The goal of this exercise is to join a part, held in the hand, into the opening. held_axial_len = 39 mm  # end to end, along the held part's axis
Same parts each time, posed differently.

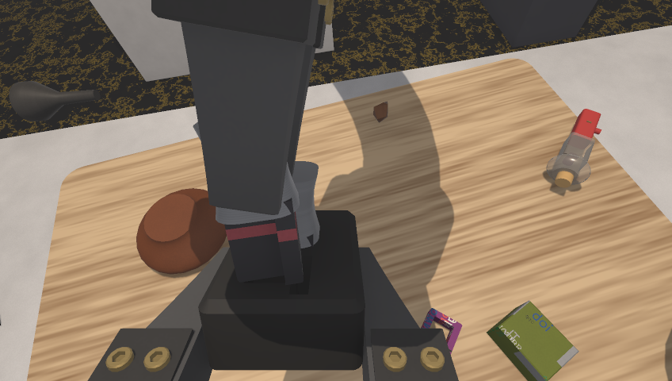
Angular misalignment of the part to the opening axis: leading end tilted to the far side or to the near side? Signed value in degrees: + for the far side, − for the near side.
-2
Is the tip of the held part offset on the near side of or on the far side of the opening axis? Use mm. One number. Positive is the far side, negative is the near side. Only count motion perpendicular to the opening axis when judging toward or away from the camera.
0.4
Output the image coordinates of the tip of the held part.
[271, 269]
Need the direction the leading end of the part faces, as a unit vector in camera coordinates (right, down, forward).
[0.09, 0.92, 0.37]

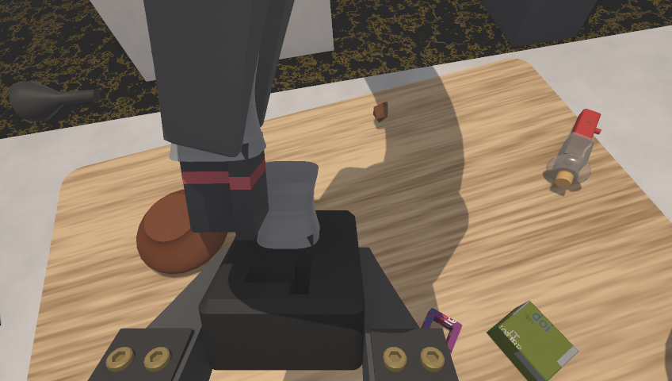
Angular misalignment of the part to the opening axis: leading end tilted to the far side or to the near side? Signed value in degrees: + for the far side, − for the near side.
-3
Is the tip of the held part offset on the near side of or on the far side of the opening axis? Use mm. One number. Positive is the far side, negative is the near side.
3.1
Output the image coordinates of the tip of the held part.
[230, 225]
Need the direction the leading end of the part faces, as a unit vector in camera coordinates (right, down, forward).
[0.01, 0.94, 0.33]

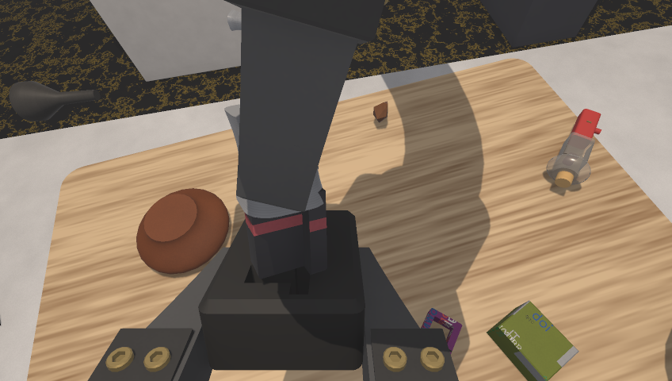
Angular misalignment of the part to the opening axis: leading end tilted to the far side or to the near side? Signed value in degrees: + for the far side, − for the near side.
0
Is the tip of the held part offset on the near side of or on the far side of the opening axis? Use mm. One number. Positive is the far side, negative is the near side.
0.1
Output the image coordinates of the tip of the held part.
[285, 262]
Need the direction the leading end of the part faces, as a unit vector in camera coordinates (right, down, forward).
[0.01, 0.92, 0.39]

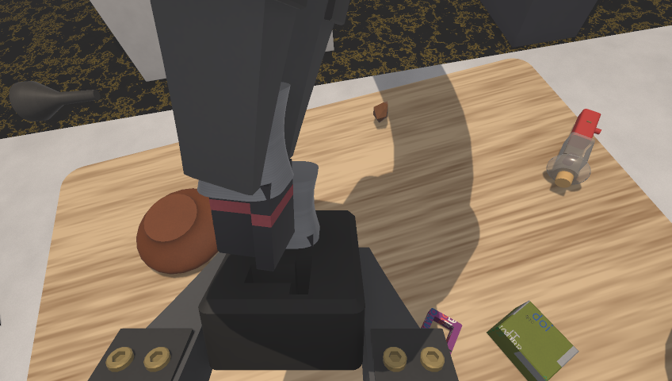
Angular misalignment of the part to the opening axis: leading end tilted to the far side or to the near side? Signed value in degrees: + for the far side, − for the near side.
3
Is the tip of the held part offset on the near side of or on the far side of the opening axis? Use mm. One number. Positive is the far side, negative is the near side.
1.3
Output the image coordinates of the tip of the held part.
[254, 248]
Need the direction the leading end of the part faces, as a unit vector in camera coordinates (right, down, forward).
[-0.02, 0.90, 0.44]

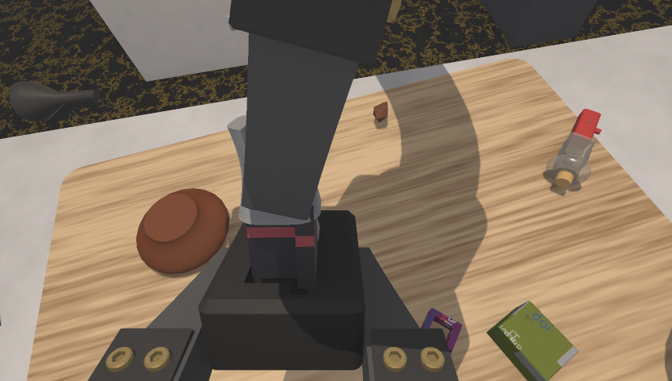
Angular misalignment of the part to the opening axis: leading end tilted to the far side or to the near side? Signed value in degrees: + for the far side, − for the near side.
0
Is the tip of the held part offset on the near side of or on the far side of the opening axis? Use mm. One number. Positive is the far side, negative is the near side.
1.0
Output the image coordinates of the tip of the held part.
[286, 269]
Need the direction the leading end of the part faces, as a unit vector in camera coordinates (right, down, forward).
[0.00, 0.92, 0.39]
